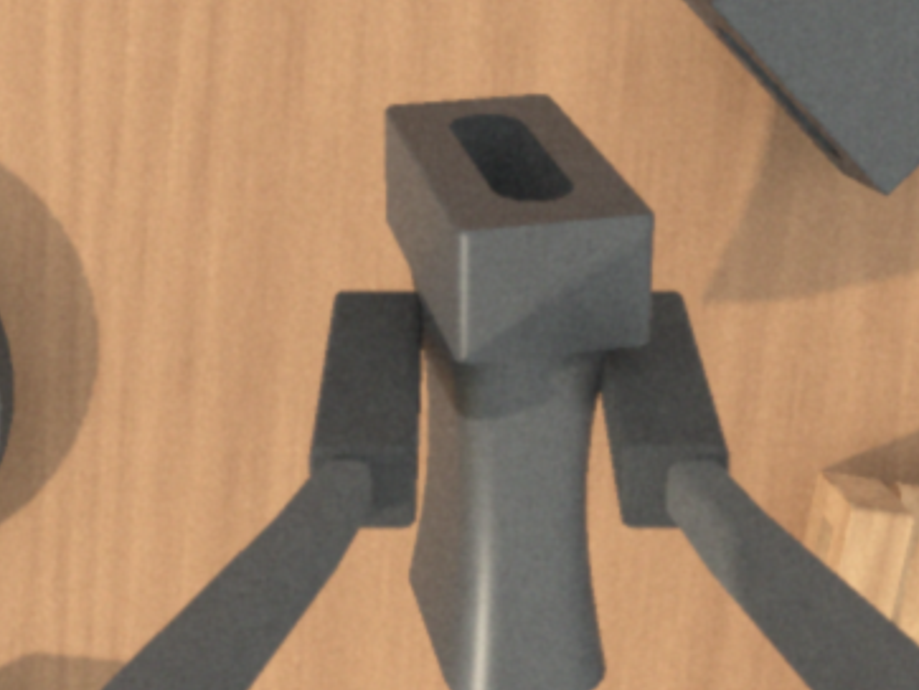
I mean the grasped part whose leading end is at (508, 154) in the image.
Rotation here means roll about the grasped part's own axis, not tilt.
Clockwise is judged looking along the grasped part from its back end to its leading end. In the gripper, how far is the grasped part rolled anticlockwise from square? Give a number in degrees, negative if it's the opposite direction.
-13.2
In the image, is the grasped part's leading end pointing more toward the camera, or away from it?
Toward
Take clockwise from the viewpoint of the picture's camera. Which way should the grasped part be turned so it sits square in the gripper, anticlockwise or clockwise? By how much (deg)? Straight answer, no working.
13.2° clockwise
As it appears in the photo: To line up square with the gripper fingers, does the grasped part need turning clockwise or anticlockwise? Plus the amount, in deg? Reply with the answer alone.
13.2° clockwise
